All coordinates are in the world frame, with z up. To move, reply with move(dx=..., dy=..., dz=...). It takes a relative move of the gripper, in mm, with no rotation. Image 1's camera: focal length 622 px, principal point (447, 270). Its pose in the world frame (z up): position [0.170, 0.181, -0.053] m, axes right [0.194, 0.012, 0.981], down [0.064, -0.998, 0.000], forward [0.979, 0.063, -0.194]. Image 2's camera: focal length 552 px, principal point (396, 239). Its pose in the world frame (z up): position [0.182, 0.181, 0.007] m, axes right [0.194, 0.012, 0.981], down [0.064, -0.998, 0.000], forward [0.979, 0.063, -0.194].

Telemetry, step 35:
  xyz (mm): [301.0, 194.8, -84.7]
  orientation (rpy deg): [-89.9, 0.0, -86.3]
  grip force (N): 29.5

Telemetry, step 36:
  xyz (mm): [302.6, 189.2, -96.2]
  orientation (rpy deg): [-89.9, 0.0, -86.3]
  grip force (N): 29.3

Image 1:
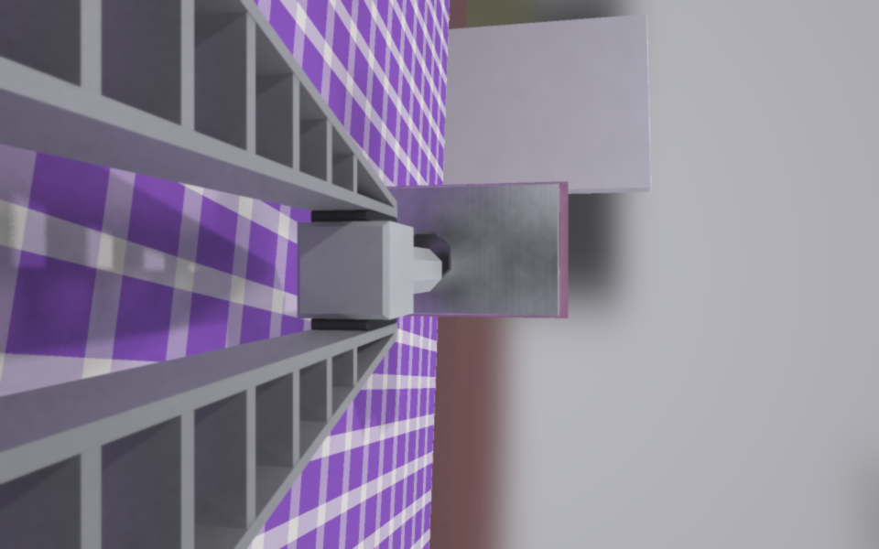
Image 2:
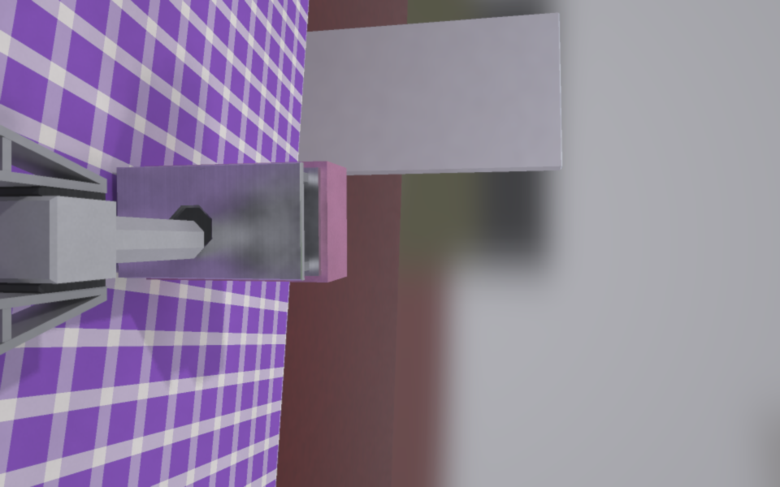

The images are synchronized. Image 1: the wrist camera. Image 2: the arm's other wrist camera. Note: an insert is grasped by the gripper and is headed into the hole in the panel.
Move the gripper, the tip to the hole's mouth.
move(dx=0.0, dy=3.5, dz=1.1)
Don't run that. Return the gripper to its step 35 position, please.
move(dx=-1.6, dy=5.6, dz=11.5)
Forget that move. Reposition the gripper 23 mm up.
move(dx=0.0, dy=0.0, dz=23.0)
